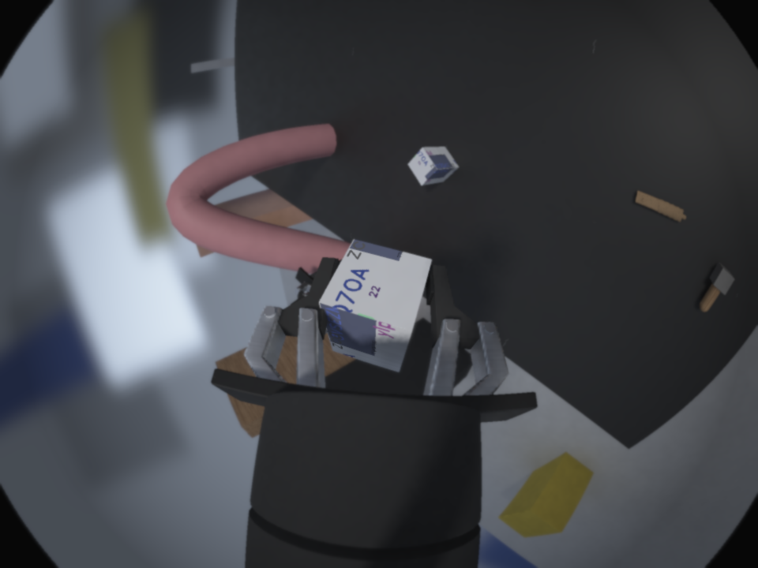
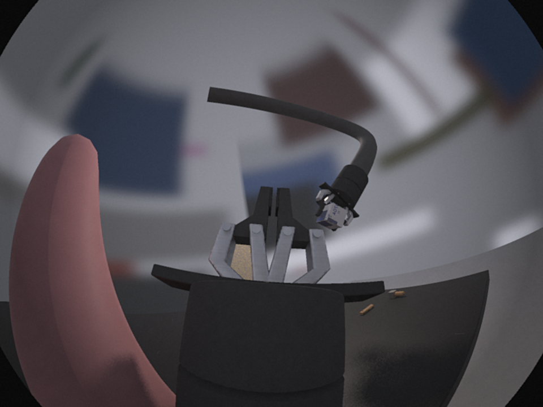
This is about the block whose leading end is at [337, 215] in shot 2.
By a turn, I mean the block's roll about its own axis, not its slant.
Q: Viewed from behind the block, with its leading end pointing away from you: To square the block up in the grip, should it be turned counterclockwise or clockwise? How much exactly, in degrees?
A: counterclockwise, 14 degrees
